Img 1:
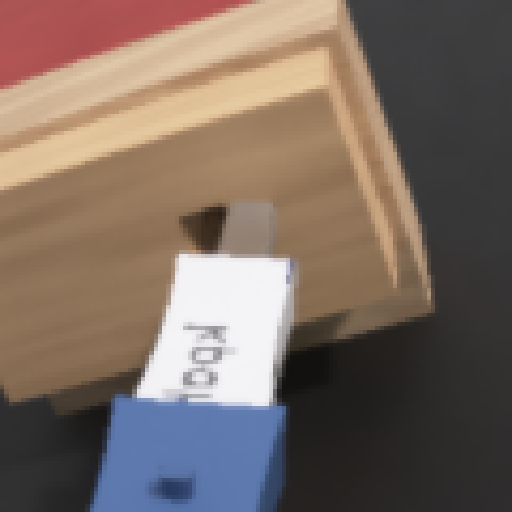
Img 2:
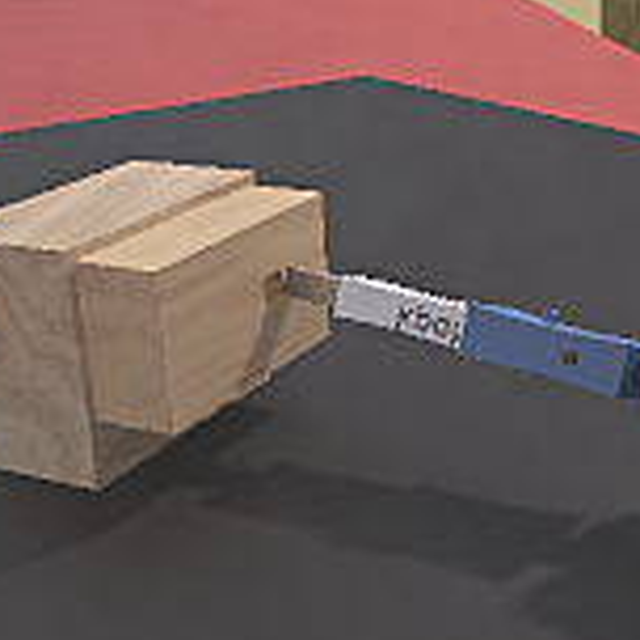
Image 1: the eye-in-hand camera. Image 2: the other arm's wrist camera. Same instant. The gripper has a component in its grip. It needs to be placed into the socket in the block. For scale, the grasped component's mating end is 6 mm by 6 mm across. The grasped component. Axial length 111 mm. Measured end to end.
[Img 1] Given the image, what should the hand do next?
Swing the component's back end 2° to the right and 6° nearer to the camera, pivoting on its tip. Turn it 20° anticlockwise, as seen from its back end. Move the component 5.4 mm to the left and 3.2 mm further from the camera. Then guide it straight in.
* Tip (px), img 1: [252, 219]
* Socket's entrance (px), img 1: [209, 232]
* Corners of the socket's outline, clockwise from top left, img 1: [177, 217], [224, 203], [242, 246], [195, 260]
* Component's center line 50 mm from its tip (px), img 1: [195, 463]
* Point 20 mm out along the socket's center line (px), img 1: [195, 300]
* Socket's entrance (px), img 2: [273, 289]
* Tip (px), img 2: [291, 280]
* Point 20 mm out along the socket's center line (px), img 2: [358, 300]
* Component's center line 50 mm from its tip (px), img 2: [500, 335]
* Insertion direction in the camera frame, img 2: [-0.89, -0.17, 0.43]
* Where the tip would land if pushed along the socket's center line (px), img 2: [289, 280]
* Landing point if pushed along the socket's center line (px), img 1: [253, 218]
